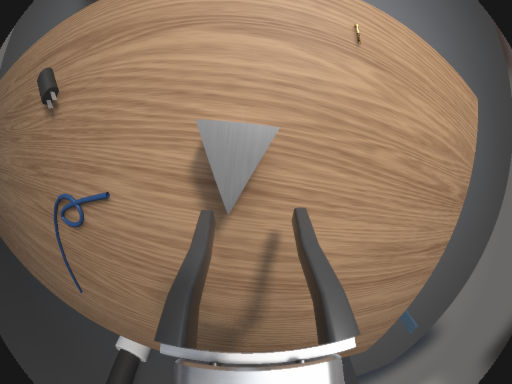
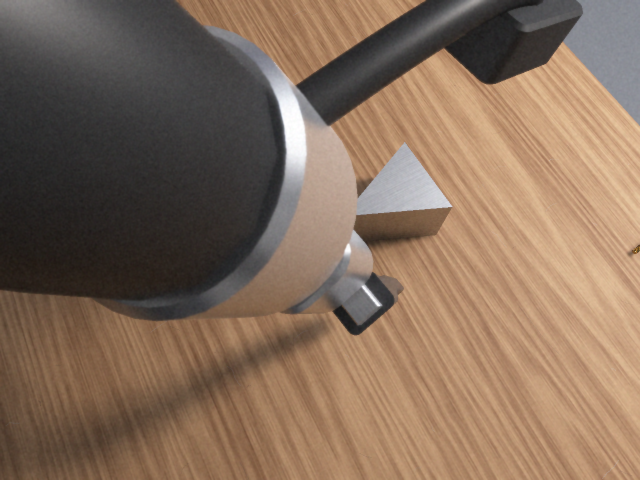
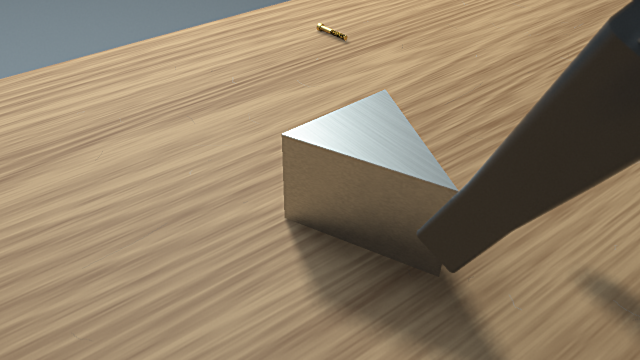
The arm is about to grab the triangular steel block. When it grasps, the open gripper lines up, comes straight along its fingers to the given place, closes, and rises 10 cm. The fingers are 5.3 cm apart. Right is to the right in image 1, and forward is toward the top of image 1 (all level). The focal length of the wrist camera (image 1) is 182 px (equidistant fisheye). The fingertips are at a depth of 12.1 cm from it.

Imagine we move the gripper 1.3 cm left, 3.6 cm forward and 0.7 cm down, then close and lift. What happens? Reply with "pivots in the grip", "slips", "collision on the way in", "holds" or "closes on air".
holds

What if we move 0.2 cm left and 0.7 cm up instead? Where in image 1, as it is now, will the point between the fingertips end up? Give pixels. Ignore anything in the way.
(250, 221)
